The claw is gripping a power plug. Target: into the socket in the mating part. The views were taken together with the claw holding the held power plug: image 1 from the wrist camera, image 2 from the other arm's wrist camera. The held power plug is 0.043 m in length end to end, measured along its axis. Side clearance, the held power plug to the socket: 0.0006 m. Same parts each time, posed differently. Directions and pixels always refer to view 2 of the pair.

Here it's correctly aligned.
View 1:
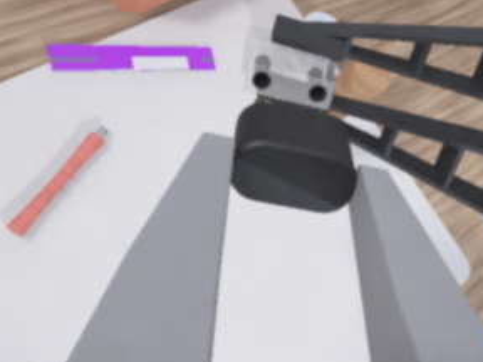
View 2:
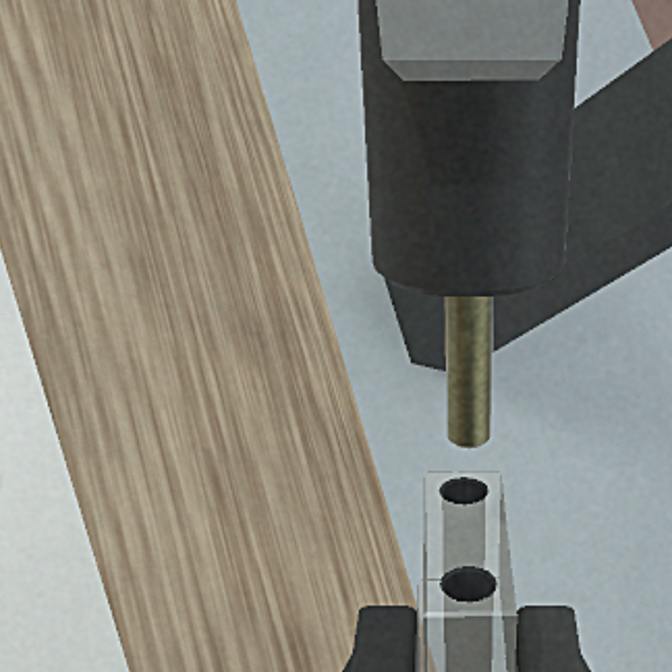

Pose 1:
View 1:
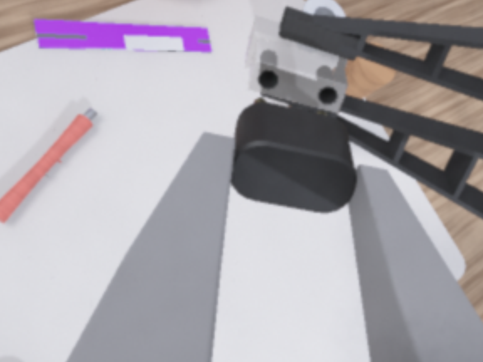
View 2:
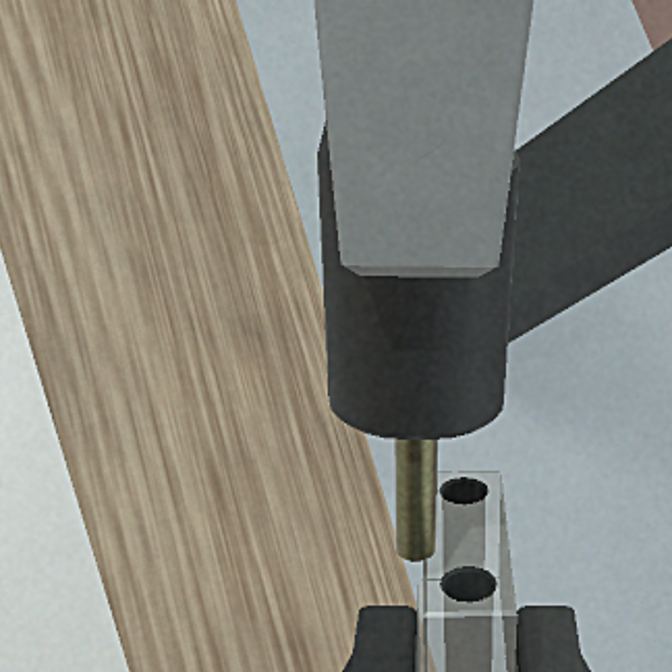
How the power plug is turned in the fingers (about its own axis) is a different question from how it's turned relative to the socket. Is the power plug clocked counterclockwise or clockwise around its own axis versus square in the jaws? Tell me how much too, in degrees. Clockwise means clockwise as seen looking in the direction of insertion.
0.0°
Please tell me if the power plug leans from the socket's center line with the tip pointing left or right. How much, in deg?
Left, 2.1°
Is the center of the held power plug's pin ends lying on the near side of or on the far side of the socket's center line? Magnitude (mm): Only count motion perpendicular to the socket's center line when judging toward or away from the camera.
Far side, 0.7 mm
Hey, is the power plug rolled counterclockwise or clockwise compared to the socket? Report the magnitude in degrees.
Counterclockwise, 2.2°
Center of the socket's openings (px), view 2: (466, 533)
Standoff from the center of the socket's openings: 3.8 mm

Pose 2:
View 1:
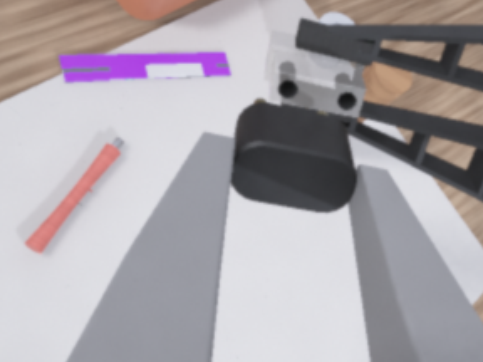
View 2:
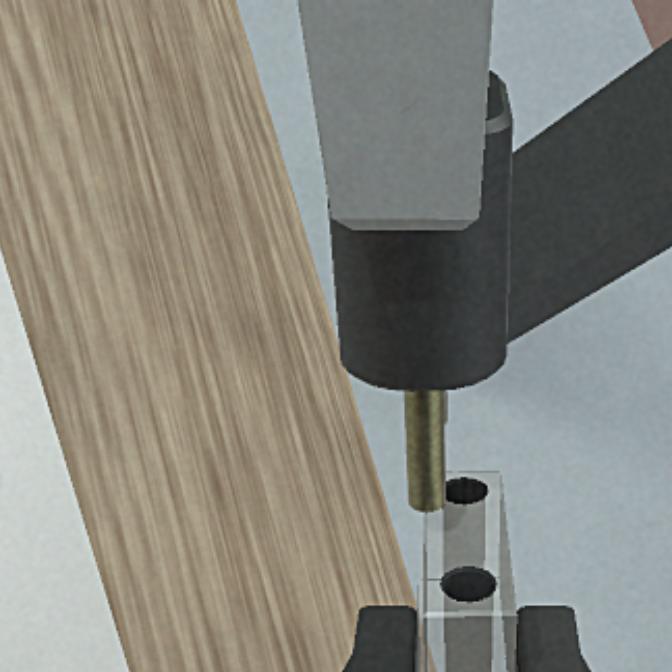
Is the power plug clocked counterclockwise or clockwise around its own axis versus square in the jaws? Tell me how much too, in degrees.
Counterclockwise, 0.6°
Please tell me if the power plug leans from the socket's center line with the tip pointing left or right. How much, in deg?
0.0°
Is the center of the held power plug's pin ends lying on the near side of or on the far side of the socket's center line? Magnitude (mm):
Far side, 7.7 mm
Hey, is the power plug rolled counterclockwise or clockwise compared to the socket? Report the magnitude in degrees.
Clockwise, 1.3°
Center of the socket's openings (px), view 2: (466, 533)
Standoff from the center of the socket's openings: 5.5 mm

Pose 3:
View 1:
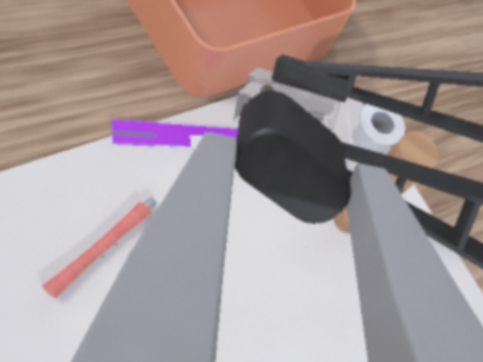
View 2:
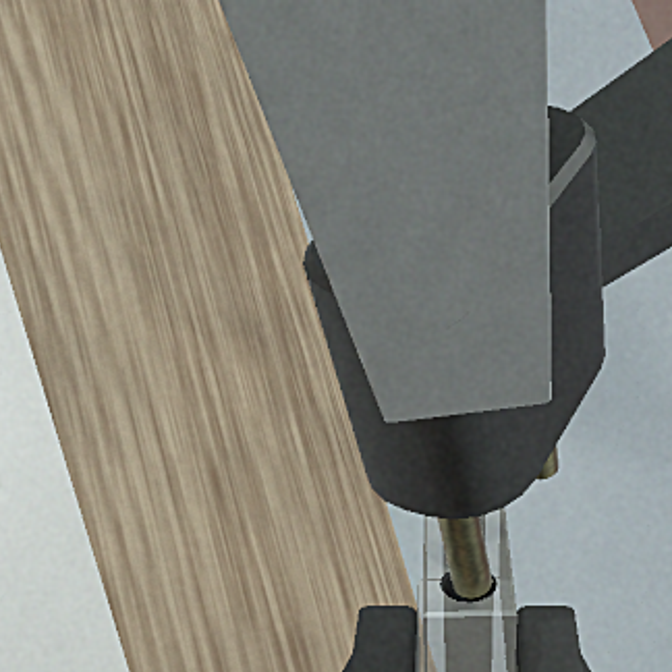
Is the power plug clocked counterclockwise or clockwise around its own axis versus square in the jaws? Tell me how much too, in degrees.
Clockwise, 27.9°
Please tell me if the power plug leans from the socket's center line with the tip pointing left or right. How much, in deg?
Right, 7.6°
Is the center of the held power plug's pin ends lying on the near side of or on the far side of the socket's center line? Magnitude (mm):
Near side, 2.5 mm
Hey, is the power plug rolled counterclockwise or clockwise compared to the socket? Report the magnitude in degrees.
Clockwise, 28.9°
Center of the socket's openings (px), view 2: (466, 533)
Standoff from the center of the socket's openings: 3.2 mm
